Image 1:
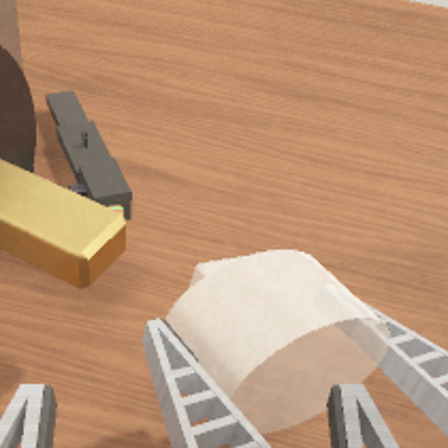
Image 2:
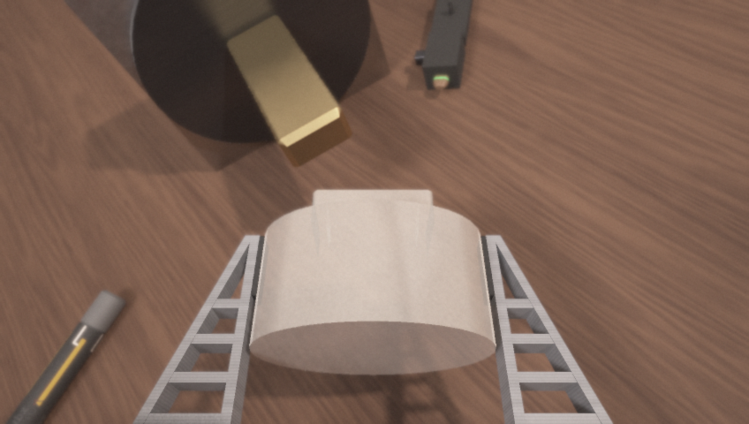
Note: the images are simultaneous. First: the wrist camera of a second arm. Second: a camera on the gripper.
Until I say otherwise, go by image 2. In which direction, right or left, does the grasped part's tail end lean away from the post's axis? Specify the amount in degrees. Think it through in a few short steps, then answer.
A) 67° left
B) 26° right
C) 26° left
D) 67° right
Leading end at [372, 213]
30 mm back along its center line: [372, 327]
If it were straight, that would be at [432, 309]
The difference has a component of 60.4 px left
At about 4.59 px/mm, that's 60.4 / 4.59 = 13.2 mm
Its tail end leans asin(13.2 / 30) = 26° that way, so its leading end points right
=> C
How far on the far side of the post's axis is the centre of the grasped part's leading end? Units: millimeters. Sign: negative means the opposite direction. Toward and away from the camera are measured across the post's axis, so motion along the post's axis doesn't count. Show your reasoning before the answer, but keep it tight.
Image 2: leading end at [372, 213], post at [319, 142]
Image 1: leading end at [228, 288], post at [108, 254]
Let g be the gap along the axis, d the offset away from image 2's camera, and s the offset to the right in image 2
s ≈ 2.5 mm
In image 2 it looks 22.0 mm out along the axis: 0.71 g + 0.71 d - 0.01 s = 22.0
In image 1 it looks -5.4 mm across the axis (down is positive): 0.63 d - 0.77 s = -5.4
Solving: g = 36.5 mm, d = -5.5 mm
=> -5.5
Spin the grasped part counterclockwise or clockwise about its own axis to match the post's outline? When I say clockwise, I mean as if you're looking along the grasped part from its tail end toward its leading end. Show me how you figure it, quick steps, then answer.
Across its leading end, its midline runs from [316, 213] to [428, 213]
Matched to the post, that would run from [320, 221] to [428, 204]
So it's rolled about 15° clockwise
=> Counterclockwise
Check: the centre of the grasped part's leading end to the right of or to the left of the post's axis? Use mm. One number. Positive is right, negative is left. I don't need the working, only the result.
2.5
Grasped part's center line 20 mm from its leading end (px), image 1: [274, 336]
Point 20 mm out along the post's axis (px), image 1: [168, 283]
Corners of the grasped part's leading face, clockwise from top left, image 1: [195, 263], [280, 249], [256, 309], [174, 327]
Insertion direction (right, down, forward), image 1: [-0.86, -0.42, 0.30]
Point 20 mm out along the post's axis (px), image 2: [345, 186]
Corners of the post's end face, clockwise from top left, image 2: [287, 146], [339, 116], [349, 138], [300, 166]
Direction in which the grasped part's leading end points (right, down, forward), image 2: [0.00, -0.83, 0.56]
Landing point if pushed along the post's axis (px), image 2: [319, 126]
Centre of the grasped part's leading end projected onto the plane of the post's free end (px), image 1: [112, 234]
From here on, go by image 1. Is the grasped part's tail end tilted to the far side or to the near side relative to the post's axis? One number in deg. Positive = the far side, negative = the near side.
-19
